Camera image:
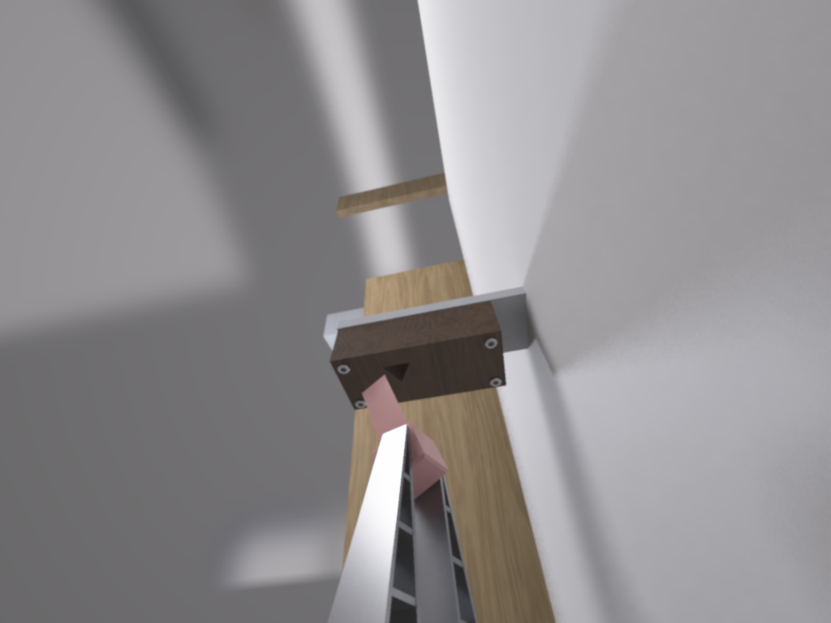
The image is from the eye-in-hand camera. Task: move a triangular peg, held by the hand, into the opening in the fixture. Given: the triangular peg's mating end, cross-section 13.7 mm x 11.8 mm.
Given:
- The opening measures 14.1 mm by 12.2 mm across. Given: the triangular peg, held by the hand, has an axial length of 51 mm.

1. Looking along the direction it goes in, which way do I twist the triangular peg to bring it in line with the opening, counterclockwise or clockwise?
Twist it 20.2° clockwise.

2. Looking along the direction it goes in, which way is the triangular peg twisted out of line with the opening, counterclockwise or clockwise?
It's twisted 20.2° counterclockwise out of line.

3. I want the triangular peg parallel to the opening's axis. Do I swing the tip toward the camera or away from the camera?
Toward

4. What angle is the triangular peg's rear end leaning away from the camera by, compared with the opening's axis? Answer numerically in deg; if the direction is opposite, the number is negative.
-6.9

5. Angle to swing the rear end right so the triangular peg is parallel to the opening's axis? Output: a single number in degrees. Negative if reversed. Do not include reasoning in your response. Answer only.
-20.3

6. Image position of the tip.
(378, 387)

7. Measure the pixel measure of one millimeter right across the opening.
2.0

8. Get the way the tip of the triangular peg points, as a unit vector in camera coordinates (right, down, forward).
[-0.38, -0.48, 0.79]

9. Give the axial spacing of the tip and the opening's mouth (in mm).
11.6 mm

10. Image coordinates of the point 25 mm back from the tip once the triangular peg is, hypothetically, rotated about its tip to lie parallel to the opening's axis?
(373, 433)

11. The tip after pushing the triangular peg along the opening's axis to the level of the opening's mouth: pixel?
(379, 370)
